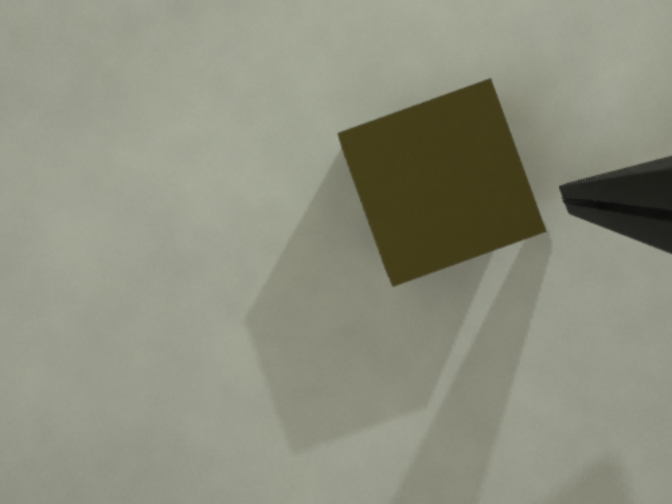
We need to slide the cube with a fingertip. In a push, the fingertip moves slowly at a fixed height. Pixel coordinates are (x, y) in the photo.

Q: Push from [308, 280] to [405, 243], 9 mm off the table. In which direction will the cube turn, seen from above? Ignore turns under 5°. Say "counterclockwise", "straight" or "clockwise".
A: counterclockwise
